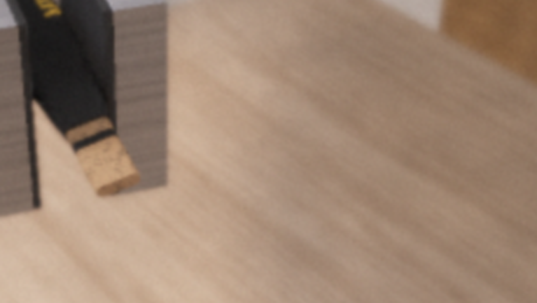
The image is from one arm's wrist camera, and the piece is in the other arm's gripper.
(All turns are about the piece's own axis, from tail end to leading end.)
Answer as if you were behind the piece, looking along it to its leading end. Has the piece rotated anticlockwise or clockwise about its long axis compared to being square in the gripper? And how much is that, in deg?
Clockwise, 13 deg
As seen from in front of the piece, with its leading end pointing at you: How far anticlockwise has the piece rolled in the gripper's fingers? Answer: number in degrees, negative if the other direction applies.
13
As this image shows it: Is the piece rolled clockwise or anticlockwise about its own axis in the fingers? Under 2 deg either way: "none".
Anticlockwise
